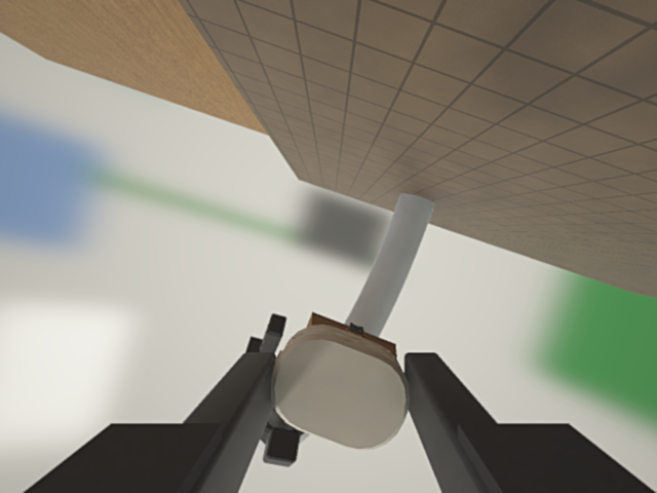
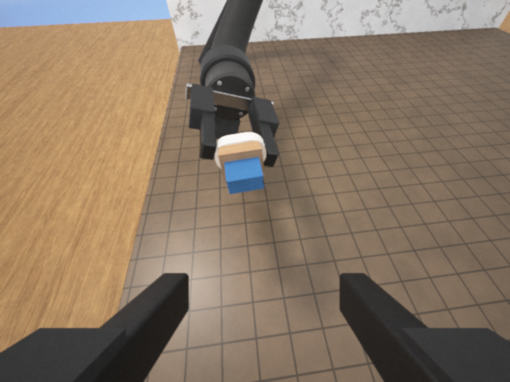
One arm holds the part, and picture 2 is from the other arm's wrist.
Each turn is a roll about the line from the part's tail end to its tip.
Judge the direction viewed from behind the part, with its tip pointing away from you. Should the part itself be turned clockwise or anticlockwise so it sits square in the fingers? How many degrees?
21° anticlockwise
